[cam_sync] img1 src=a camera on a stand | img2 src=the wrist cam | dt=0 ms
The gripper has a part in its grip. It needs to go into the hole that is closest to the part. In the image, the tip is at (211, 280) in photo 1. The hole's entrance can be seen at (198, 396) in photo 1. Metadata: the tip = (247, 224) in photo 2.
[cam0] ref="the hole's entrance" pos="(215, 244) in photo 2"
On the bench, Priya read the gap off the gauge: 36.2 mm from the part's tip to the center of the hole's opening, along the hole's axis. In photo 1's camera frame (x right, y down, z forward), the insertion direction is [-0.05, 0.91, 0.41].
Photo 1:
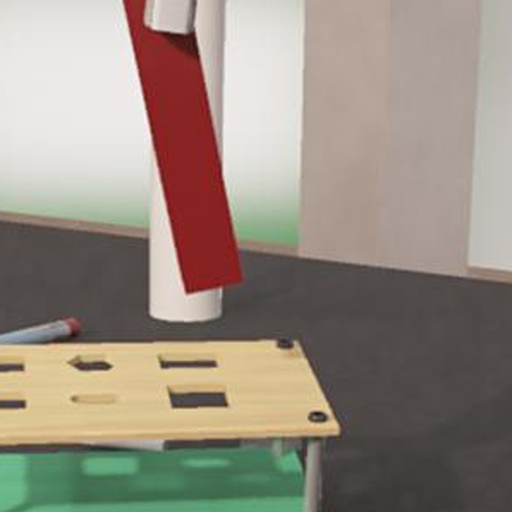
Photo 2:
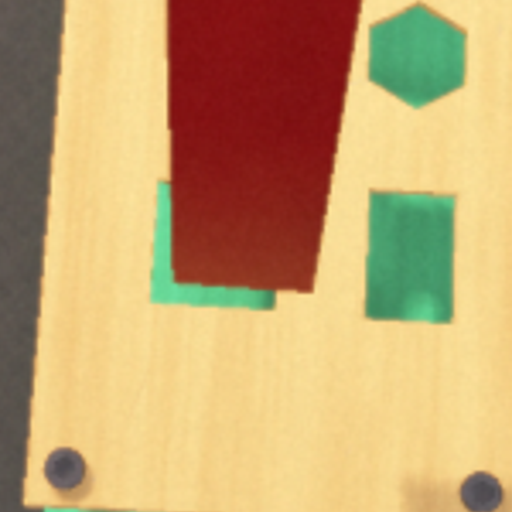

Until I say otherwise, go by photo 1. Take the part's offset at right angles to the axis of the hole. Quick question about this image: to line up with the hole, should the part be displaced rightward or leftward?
It should be displaced leftward.
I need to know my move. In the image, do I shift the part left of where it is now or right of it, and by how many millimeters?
Left of it, 3 mm
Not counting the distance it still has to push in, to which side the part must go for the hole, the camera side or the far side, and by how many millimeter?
To the camera side, 5 mm.
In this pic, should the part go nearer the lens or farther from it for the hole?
Nearer
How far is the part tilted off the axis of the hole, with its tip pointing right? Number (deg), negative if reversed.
+12
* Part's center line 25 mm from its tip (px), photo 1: (195, 201)
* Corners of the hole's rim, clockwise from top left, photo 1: (165, 384), (224, 383), (232, 407), (171, 409)
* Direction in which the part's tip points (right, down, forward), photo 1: [0.17, 0.89, 0.43]
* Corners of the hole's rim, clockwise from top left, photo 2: (157, 179), (282, 186), (275, 311), (148, 303)
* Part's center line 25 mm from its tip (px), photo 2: (253, 140)
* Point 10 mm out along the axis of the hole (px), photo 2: (215, 232)
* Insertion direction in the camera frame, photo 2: [-0.01, 0.26, 0.97]
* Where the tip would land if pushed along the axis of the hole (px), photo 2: (243, 269)
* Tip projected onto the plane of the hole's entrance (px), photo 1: (208, 390)
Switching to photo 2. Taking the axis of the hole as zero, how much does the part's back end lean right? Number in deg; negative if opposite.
+1
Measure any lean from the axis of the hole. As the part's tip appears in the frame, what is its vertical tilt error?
Tip tilted down
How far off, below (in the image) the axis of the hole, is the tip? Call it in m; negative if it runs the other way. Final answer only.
+0.004
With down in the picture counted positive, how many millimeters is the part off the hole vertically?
4 mm
